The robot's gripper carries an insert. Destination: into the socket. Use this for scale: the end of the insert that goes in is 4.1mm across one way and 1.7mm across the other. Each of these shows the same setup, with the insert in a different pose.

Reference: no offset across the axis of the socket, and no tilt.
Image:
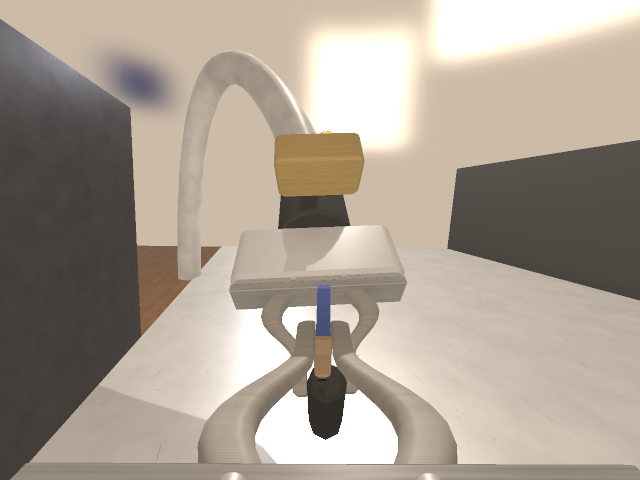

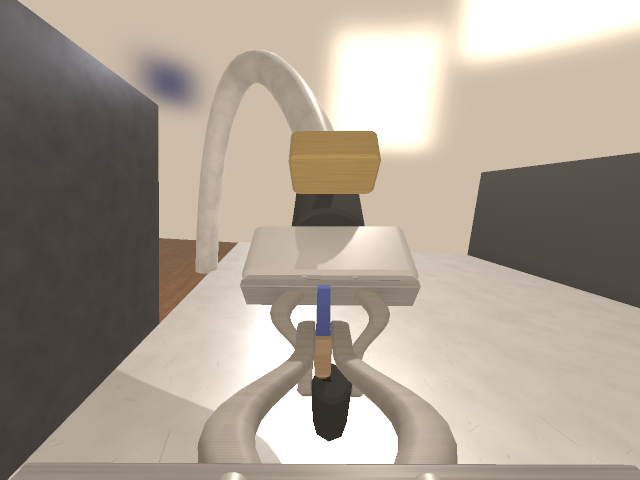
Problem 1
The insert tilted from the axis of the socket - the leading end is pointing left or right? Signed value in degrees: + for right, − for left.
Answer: 0.0
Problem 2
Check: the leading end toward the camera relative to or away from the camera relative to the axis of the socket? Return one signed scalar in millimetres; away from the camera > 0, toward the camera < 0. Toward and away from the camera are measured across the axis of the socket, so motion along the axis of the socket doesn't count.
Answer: 1.1
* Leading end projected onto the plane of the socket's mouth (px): (322, 377)
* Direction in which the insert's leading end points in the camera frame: [0.00, 0.83, 0.57]

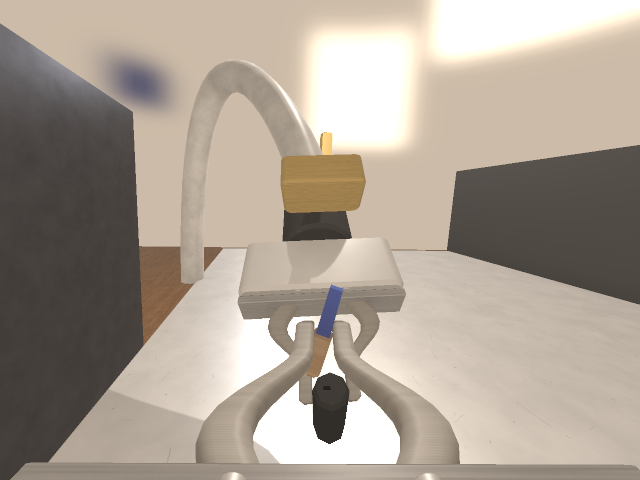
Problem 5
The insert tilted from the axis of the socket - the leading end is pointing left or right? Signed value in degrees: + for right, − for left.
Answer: -9.5
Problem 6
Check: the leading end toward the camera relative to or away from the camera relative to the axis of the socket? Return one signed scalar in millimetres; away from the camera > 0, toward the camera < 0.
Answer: -1.8
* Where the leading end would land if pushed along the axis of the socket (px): (311, 391)
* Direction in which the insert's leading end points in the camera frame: [-0.16, 0.81, 0.57]

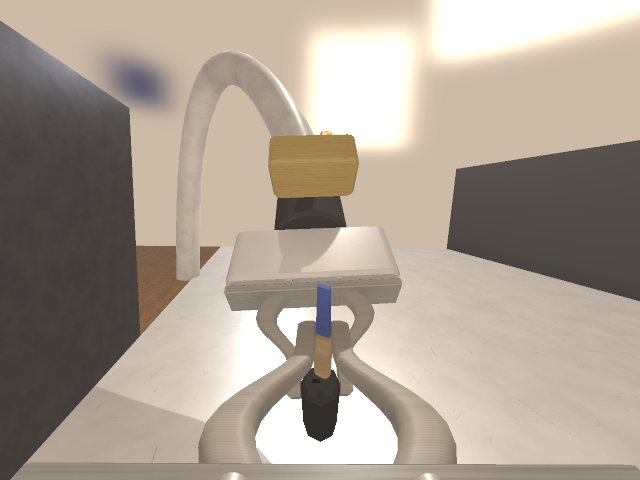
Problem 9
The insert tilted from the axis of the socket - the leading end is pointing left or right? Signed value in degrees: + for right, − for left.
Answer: 0.0
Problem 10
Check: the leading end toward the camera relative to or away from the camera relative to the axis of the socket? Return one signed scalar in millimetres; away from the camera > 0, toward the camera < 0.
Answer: 0.7
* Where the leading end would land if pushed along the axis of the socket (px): (322, 379)
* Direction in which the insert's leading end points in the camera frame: [0.00, 0.83, 0.57]

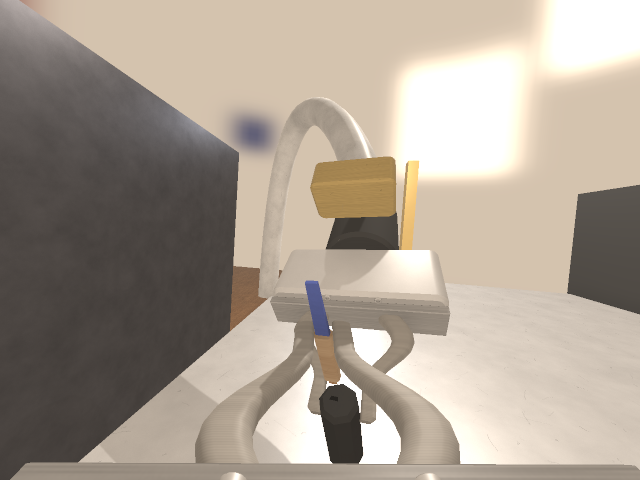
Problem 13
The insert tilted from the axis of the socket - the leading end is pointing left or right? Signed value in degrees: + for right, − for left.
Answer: 2.4
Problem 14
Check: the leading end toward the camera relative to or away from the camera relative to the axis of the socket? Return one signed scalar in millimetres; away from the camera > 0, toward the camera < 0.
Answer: 2.0
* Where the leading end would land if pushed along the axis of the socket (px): (335, 394)
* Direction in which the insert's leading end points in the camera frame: [0.16, 0.86, 0.48]

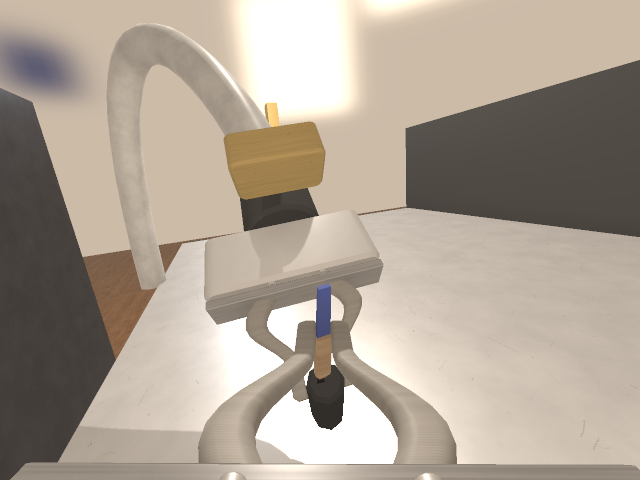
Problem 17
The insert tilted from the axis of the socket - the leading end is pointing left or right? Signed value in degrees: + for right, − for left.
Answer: -3.6
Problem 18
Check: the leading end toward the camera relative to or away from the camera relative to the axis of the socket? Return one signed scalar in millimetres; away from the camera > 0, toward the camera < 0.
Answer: 0.2
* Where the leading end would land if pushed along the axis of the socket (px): (322, 380)
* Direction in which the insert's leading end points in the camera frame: [0.00, 0.83, 0.57]

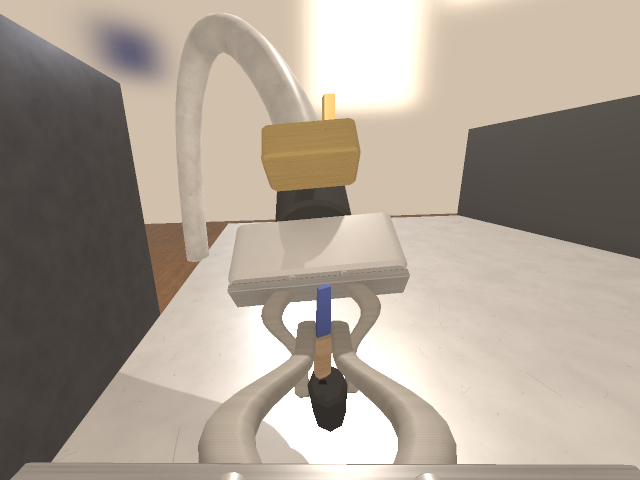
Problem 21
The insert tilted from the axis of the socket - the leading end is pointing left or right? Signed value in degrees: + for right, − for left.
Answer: -3.8
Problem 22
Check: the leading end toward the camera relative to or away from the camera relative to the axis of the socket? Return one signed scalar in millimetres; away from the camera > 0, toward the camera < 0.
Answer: 1.3
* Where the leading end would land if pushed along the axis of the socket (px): (322, 379)
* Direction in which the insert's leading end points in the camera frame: [0.00, 0.83, 0.57]

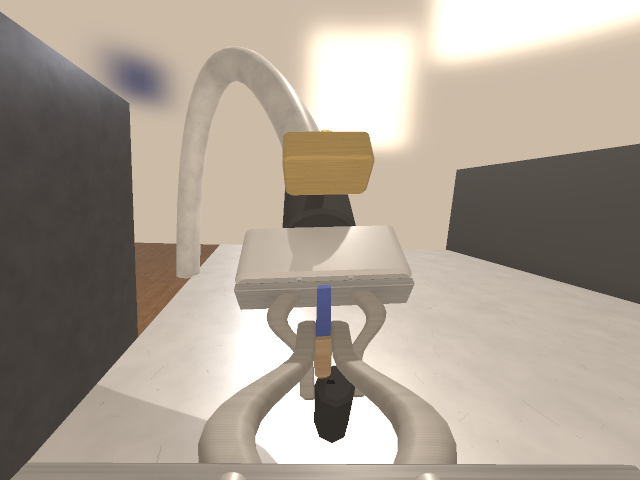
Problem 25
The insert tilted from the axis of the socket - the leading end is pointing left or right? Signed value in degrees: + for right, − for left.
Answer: 0.9
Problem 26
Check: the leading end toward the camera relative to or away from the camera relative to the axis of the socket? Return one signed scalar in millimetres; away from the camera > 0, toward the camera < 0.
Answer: 1.7
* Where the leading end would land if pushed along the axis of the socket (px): (322, 377)
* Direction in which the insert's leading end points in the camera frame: [0.00, 0.83, 0.57]
